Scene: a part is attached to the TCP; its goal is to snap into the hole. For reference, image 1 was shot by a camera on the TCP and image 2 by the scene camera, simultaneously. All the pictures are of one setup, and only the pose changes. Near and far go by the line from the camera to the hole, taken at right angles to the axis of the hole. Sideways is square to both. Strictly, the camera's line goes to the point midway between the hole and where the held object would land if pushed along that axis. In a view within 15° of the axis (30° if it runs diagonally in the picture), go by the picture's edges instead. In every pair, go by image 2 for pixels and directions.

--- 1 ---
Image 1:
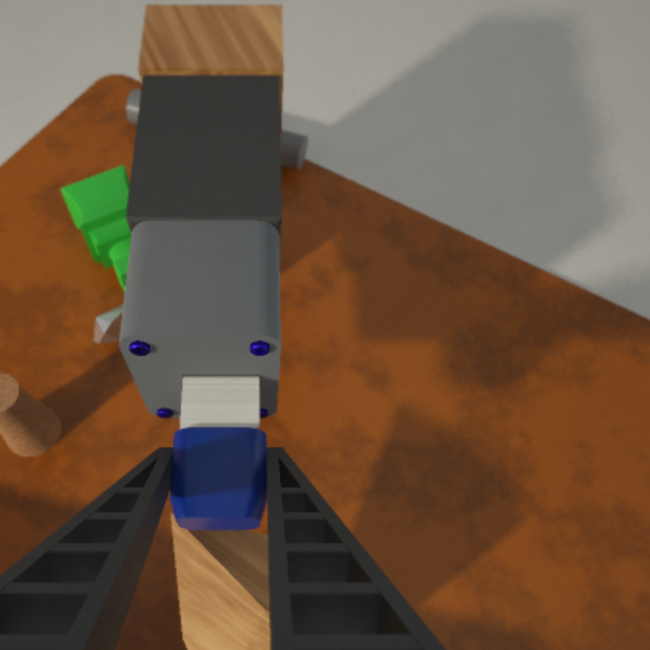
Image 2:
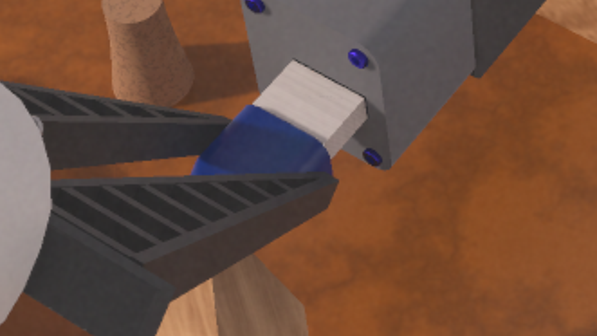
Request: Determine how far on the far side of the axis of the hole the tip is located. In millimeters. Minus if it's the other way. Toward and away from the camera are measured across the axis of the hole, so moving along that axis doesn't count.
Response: 0

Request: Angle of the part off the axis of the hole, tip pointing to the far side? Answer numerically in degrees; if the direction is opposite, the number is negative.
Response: 0

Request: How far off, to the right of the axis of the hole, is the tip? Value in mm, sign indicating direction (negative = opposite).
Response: 0

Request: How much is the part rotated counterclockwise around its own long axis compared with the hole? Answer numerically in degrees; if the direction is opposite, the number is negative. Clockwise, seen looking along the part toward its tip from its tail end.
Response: 0
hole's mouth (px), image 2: [332, 94]
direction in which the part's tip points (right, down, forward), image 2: [0.53, -0.64, 0.56]

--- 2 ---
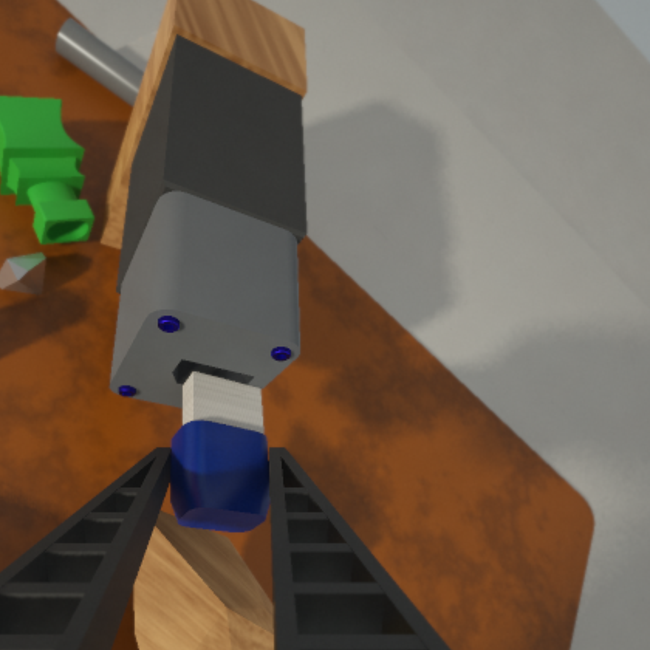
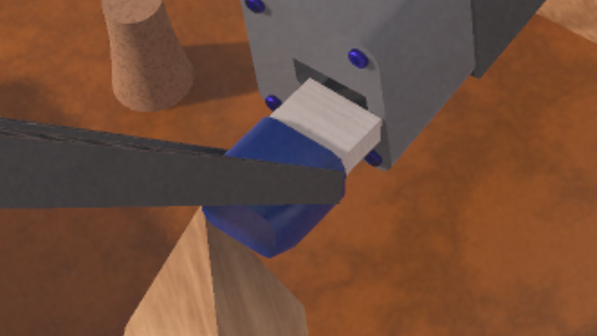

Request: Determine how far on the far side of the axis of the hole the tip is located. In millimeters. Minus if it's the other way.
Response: 2

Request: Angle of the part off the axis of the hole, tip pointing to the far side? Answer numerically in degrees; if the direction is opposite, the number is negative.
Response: 7

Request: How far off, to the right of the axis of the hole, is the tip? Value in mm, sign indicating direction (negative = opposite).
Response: 6

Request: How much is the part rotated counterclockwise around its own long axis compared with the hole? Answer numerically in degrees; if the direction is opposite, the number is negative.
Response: -3
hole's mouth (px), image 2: [332, 94]
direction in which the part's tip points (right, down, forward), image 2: [0.52, -0.55, 0.65]

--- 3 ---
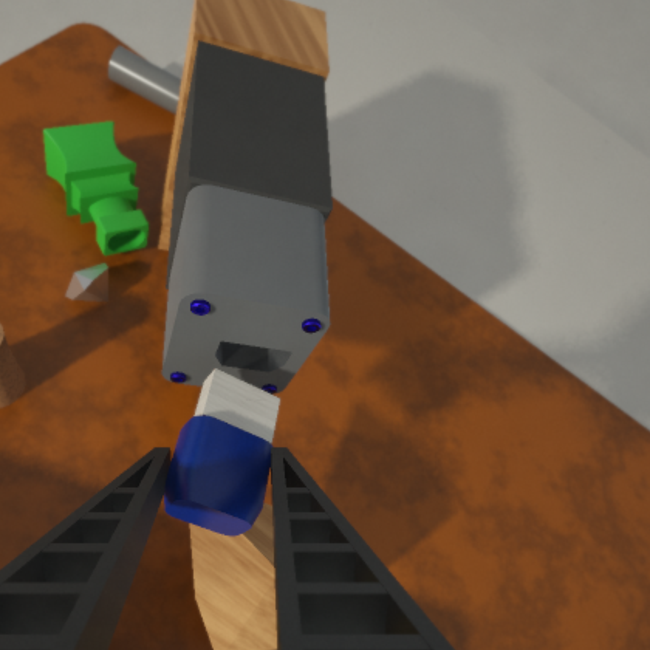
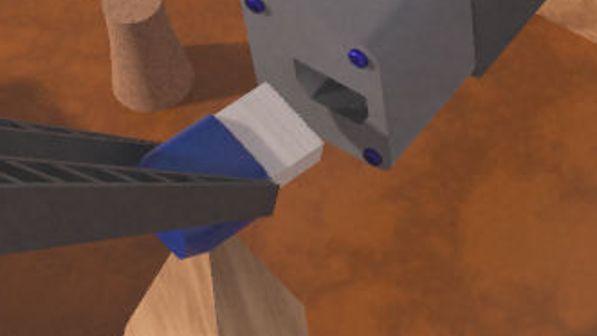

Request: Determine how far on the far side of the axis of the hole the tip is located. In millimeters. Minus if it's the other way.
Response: 3

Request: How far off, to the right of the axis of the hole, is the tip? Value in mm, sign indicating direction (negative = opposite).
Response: -2

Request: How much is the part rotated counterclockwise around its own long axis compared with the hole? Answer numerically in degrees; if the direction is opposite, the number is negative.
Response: -12
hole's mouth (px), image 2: [332, 94]
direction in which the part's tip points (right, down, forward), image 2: [0.69, -0.47, 0.54]
